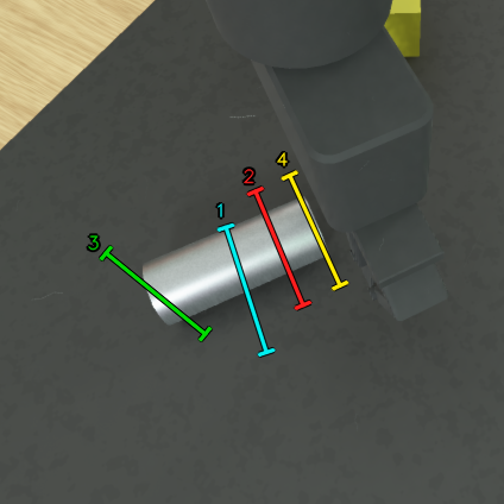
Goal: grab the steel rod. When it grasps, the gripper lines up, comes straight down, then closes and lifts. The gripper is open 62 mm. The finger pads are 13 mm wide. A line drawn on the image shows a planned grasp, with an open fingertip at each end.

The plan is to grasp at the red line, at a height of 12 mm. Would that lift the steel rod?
Yes
